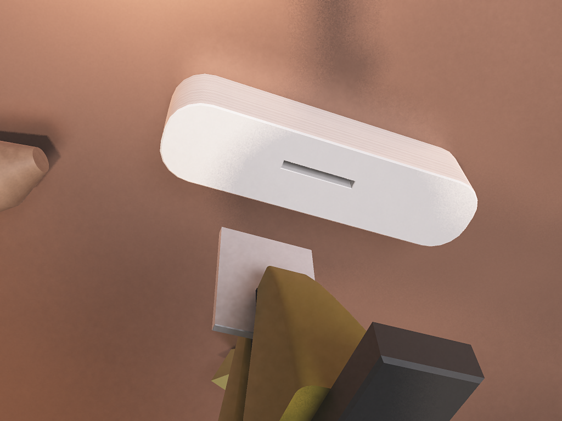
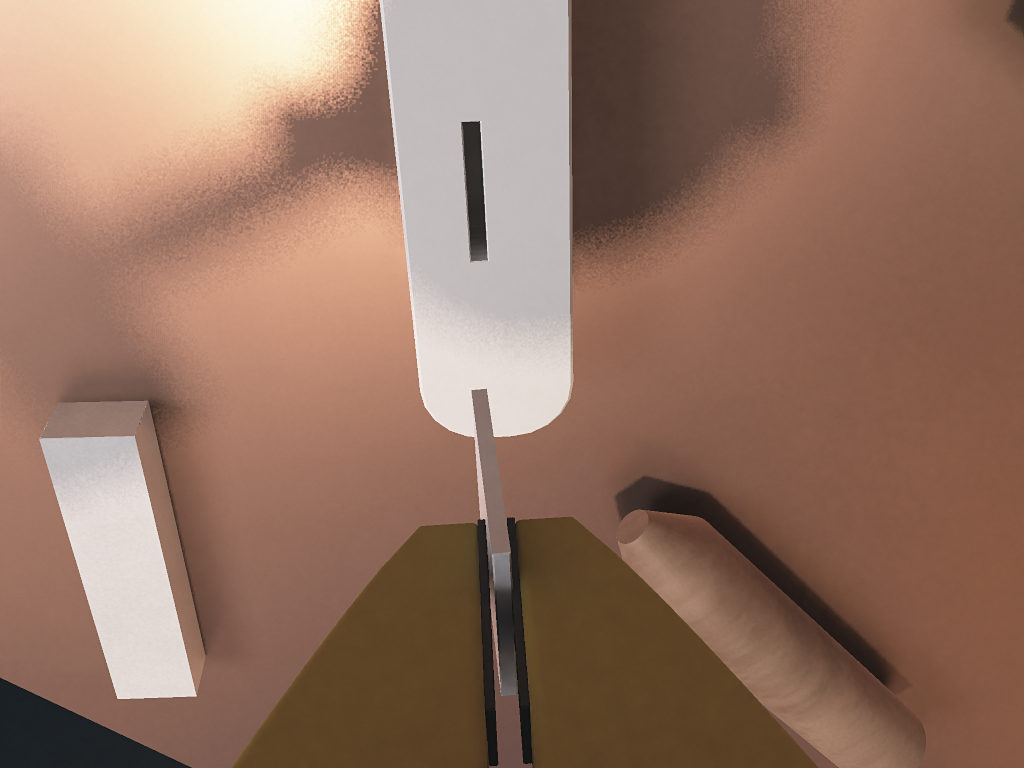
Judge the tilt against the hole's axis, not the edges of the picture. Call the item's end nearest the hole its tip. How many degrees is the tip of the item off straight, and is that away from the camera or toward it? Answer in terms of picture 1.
3°, toward the camera
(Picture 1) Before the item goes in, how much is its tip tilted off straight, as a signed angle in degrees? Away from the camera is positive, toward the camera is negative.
-3°
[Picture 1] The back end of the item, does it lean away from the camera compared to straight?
Yes
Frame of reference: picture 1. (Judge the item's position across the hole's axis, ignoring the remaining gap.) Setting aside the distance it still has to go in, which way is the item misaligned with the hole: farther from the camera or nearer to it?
Nearer
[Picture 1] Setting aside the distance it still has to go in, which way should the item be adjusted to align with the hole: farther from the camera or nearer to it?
Farther
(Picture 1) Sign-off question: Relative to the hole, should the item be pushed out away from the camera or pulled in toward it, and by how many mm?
Out away from the camera, 10 mm
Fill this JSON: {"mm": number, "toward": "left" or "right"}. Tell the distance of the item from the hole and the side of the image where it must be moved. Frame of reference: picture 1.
{"mm": 17, "toward": "right"}
